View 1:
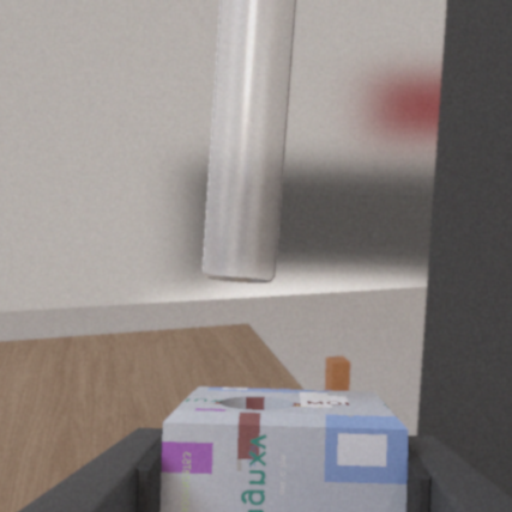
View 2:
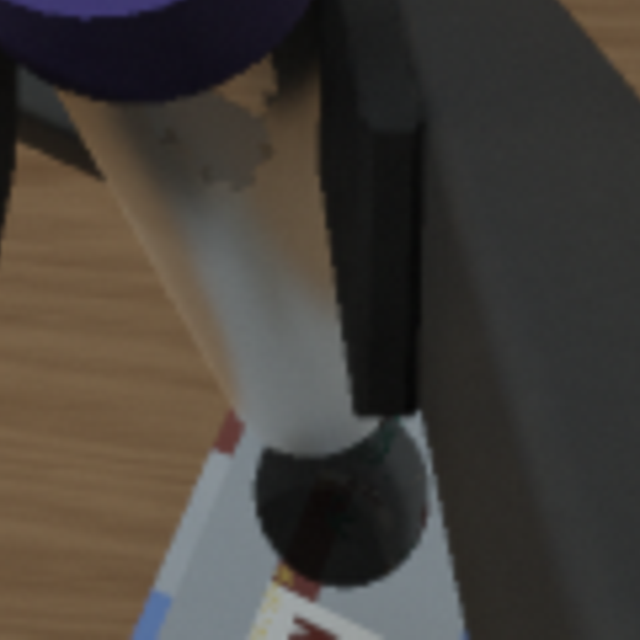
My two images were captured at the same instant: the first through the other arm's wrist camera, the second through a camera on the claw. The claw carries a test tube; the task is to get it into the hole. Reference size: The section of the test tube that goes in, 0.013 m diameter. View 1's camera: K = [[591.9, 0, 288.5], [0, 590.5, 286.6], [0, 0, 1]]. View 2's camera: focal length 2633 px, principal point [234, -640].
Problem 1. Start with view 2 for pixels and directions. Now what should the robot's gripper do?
Tilt the test tube's back end 7° right, pivoting on its tip. Shift the test tube 3.6 mm right and 5.5 mm toward the bottom of the picture. Then slide it straight in.
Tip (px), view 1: [238, 279]
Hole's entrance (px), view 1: [256, 402]
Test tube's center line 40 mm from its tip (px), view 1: [255, 50]
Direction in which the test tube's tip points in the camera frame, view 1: [-0.08, 0.99, 0.10]
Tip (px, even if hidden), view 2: [311, 362]
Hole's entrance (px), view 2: [342, 491]
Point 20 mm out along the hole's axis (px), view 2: [359, 451]
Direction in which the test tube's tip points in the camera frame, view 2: [0.10, 0.51, 0.85]
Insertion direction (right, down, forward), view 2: [-0.03, 0.51, 0.86]
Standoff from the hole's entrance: 23.1 mm
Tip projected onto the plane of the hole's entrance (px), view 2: [296, 416]
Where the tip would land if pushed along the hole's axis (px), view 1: [235, 407]
